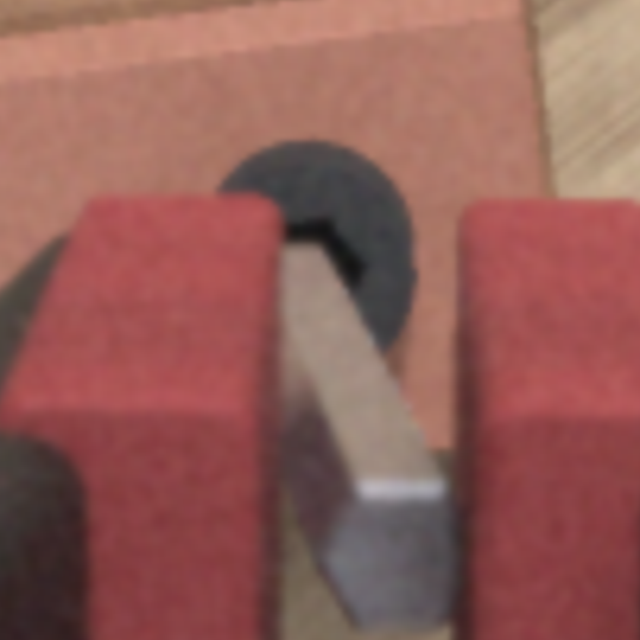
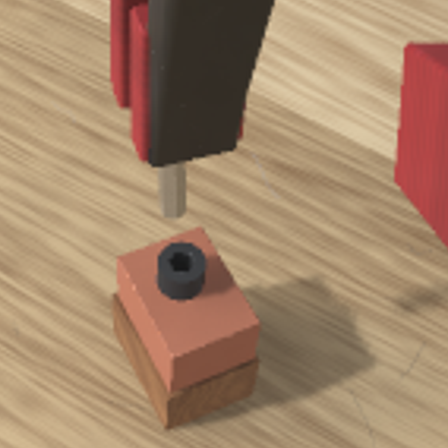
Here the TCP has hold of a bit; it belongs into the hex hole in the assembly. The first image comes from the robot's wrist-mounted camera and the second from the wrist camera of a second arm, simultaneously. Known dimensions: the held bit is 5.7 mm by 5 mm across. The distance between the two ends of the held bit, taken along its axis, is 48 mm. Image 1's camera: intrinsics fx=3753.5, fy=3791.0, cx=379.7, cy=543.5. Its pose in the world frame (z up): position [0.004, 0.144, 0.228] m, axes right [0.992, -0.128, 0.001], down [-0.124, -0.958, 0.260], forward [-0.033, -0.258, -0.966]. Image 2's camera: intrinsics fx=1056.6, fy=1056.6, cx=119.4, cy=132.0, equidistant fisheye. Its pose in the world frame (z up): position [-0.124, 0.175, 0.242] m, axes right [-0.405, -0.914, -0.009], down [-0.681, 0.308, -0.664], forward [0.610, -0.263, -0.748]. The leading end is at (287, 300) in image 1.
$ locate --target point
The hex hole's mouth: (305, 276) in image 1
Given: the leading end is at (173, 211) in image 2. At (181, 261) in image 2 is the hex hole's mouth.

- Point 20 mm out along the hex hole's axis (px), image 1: (296, 362)
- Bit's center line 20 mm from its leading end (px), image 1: (325, 389)
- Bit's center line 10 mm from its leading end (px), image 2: (171, 178)
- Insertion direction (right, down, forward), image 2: [0.01, 0.66, 0.75]
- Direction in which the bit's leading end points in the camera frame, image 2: [0.06, 0.73, 0.68]
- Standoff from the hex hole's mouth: 20.7 mm
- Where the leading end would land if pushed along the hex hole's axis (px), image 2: (170, 266)
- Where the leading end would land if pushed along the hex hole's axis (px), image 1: (296, 217)

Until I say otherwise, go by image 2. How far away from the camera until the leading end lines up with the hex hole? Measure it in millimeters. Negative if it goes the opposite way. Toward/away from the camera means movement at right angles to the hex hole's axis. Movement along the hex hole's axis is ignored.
1.4

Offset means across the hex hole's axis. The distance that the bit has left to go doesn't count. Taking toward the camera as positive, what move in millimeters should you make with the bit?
-1.4 mm

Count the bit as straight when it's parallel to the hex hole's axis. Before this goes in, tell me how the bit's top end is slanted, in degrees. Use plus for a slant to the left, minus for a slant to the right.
+3°

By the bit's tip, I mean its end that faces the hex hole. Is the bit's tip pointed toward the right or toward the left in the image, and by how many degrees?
Toward the right, 3°

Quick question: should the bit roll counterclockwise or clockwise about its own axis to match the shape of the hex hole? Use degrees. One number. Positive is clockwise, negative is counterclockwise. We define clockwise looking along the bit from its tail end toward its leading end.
-8

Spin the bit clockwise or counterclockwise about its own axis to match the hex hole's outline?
Counterclockwise

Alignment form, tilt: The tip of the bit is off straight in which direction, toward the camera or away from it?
The tip is off straight by 5° toward the camera.

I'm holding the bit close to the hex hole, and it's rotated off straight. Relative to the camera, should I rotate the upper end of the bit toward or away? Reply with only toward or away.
toward

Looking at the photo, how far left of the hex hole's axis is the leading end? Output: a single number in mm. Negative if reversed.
2.6

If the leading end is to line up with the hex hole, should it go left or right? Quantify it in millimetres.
2.6 mm right

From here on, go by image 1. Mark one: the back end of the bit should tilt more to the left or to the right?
left

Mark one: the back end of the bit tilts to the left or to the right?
right
